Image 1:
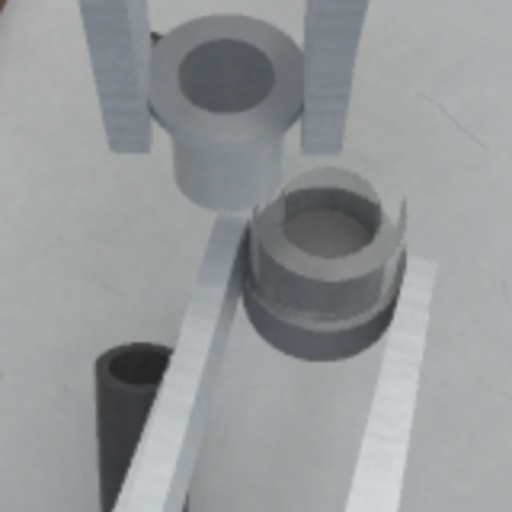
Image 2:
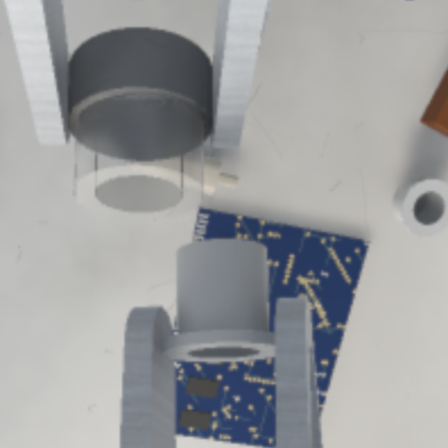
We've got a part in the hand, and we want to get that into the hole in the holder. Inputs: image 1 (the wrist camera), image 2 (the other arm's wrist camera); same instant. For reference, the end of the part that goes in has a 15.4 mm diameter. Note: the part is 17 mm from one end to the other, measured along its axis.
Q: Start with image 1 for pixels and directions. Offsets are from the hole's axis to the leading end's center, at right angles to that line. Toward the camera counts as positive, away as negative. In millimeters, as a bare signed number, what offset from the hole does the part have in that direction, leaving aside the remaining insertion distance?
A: 1.2

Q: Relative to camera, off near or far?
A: Near

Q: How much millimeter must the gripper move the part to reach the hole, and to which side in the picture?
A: 14.7 mm to the right

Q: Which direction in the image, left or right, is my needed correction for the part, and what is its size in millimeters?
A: Right, 14.7 mm

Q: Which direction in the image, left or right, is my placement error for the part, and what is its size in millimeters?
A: Left, 14.7 mm

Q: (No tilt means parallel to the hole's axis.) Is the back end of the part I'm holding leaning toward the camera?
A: No.

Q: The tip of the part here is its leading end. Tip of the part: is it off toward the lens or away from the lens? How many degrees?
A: Toward the lens, 5°
